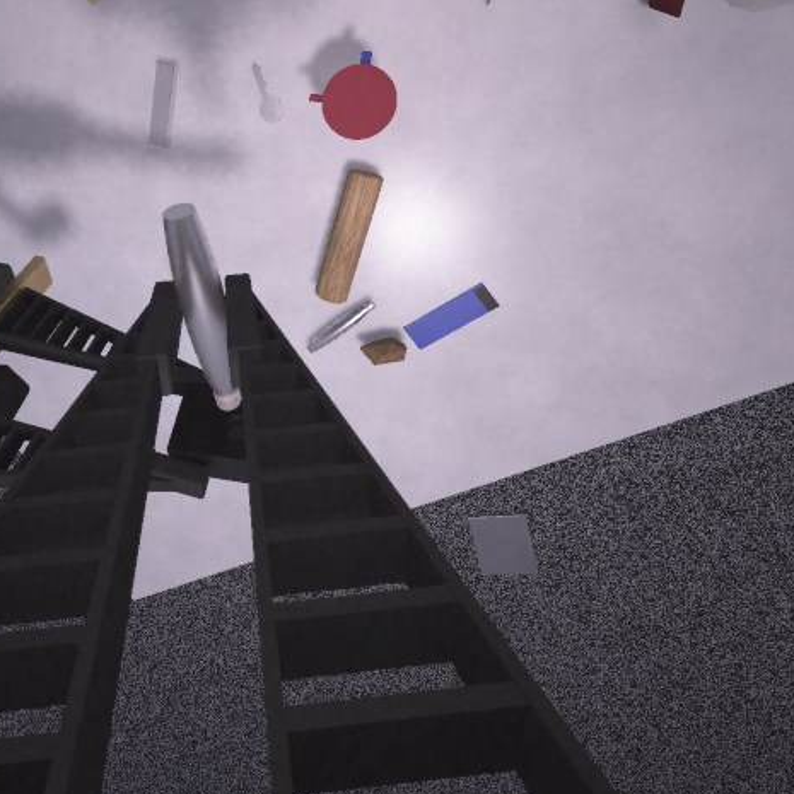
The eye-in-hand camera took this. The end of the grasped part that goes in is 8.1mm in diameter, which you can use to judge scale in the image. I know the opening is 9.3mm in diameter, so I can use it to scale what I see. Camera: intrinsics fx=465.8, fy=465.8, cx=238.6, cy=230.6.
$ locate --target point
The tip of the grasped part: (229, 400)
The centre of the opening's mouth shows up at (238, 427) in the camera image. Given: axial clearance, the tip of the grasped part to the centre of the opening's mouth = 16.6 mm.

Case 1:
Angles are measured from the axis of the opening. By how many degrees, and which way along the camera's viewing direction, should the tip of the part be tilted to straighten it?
7° away from the camera
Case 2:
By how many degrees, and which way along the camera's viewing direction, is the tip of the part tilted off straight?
7° toward the camera
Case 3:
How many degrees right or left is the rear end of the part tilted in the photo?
5° left.
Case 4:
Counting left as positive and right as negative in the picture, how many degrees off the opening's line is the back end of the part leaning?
5°
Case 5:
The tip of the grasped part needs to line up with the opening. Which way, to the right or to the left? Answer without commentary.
right
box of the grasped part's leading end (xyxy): [217, 390, 240, 410]
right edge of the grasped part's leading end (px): (240, 397)
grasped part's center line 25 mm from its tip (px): (214, 344)
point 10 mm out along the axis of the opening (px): (235, 411)
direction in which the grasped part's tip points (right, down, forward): [0.16, 0.84, 0.52]
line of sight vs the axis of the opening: 30°
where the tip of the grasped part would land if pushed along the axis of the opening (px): (232, 427)
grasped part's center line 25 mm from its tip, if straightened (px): (222, 350)
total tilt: 8°
